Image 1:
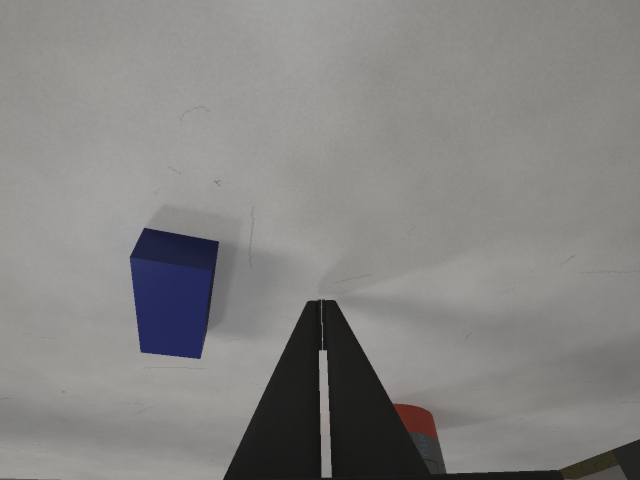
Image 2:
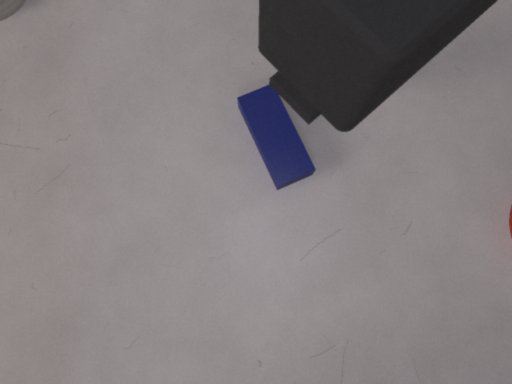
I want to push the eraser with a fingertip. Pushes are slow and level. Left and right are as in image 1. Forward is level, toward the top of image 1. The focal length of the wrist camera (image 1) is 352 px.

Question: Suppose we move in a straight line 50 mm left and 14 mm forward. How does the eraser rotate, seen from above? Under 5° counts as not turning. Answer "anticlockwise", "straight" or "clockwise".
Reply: anticlockwise

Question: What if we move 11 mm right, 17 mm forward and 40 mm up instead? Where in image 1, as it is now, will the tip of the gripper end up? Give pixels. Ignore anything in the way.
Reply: (368, 398)
